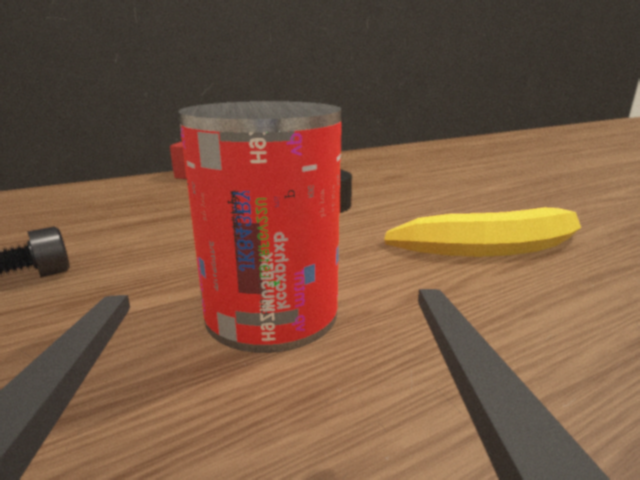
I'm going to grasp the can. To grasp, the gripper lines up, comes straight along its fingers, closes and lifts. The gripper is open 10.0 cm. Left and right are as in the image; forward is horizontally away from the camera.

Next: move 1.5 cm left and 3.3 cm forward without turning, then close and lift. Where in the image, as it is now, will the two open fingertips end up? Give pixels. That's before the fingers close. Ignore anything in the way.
(126, 258) and (367, 254)

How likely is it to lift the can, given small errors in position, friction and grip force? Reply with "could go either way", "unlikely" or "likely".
unlikely
